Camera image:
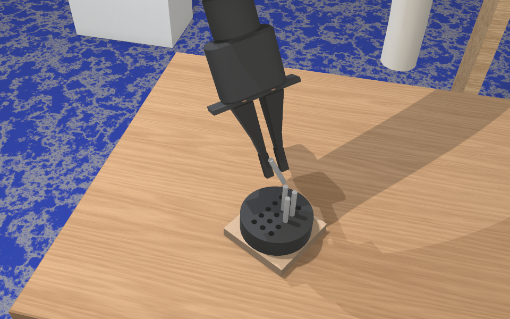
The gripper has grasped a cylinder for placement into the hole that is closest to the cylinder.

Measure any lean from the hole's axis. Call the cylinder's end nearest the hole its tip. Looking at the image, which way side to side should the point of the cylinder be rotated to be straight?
Left
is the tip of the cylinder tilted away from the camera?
yes
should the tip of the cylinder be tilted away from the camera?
no
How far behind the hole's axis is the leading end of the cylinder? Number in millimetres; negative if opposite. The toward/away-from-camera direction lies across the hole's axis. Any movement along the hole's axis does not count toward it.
0.8
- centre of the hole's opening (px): (281, 197)
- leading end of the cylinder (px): (283, 182)
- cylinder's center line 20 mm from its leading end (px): (278, 173)
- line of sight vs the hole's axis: 42.4°
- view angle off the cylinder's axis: 36.5°
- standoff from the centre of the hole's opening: 26.8 mm
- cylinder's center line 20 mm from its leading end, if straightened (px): (285, 170)
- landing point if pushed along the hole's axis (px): (282, 197)
